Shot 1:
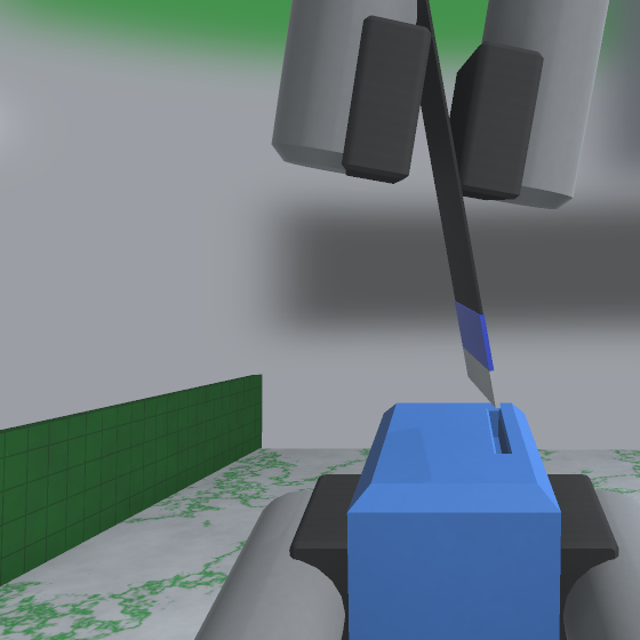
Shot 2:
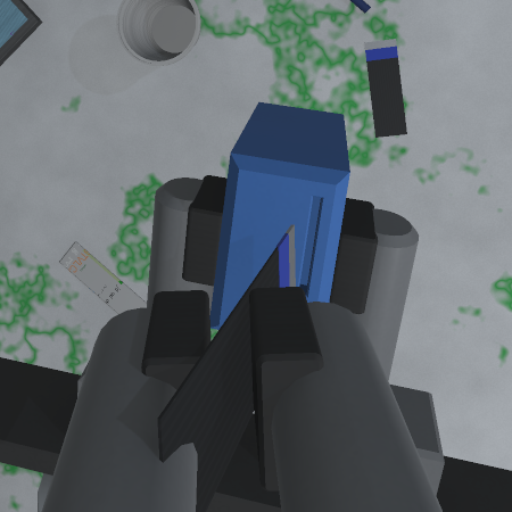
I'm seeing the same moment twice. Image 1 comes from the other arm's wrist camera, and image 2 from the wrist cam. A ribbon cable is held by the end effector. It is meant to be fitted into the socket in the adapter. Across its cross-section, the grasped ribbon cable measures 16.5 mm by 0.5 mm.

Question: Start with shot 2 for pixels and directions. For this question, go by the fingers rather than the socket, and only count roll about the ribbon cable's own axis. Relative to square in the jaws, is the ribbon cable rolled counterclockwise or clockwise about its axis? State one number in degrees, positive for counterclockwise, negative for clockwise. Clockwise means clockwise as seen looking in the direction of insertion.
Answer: -1

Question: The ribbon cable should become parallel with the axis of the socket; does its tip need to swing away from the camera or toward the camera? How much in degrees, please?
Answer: Toward, 1°

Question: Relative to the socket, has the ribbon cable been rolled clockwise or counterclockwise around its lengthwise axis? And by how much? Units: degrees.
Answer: Counterclockwise, 9°

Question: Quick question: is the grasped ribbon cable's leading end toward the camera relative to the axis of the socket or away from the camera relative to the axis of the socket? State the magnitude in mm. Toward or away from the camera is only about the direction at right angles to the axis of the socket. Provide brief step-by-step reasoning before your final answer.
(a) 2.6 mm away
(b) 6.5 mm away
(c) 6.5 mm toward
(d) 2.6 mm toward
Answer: Shot 2: tip at (293, 274), socket at (309, 247)
Shot 1: tip at (482, 390), socket at (497, 428)
Let g be the gap along the axis, d the offset away from shot 2's camera, and s the offset to the right in shot 2
s ≈ -2.1 mm
In shot 2 it looks 4.5 mm out along the axis: 0.39 g + 0.92 d + 0.02 s = 4.5
In shot 1 it looks 4.3 mm out along the axis: 0.95 g - 0.3 d + 0.04 s = 4.3
Solving: g = 5.4 mm, d = 2.6 mm
Answer: a

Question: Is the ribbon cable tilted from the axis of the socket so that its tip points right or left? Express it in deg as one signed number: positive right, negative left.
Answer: 10
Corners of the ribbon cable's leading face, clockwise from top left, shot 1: (468, 377), (472, 376), (500, 406), (495, 407)
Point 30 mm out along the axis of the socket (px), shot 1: (499, 179)
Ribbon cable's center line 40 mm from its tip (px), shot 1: (421, 44)
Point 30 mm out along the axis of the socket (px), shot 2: (303, 343)
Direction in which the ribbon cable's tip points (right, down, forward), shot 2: [0.35, -0.15, 0.92]
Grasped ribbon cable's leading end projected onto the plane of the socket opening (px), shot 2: (295, 260)
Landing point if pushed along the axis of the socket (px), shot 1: (482, 435)
